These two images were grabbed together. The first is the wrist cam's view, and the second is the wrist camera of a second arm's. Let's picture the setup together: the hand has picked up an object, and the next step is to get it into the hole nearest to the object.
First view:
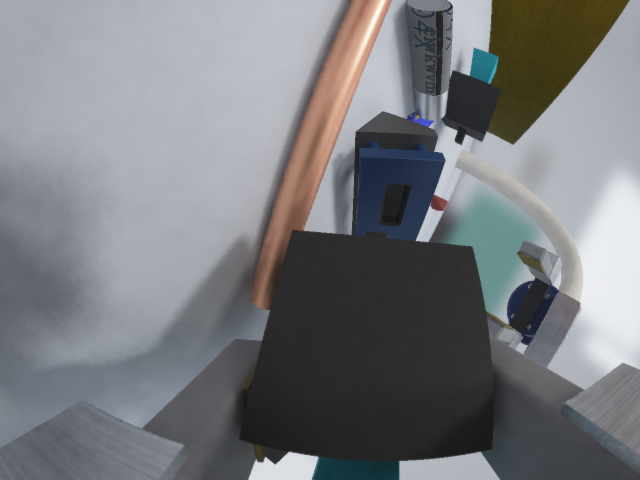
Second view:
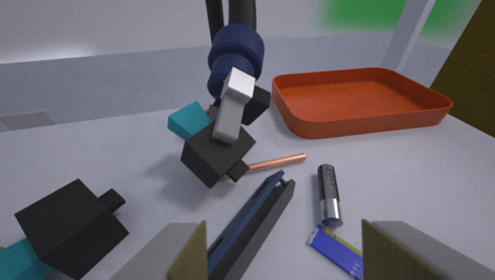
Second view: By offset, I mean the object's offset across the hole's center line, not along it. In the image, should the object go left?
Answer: No

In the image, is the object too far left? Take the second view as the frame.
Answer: Yes

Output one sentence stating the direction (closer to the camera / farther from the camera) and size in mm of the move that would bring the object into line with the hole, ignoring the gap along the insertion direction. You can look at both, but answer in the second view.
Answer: Move it 9.5 mm closer to the camera.

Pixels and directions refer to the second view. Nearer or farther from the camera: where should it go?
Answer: nearer

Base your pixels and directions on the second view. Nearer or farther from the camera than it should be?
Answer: farther

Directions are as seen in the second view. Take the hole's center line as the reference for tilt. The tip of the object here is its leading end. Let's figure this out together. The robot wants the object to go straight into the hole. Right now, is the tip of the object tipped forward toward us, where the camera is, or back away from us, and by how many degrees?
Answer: Forward toward us, 4 degrees.

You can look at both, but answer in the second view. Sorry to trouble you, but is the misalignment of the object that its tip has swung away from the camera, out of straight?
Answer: No

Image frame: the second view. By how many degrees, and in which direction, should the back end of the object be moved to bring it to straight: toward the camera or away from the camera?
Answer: 4°, toward the camera

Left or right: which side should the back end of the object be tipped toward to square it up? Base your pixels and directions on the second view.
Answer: Right

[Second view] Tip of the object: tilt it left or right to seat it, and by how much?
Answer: Left by 2°
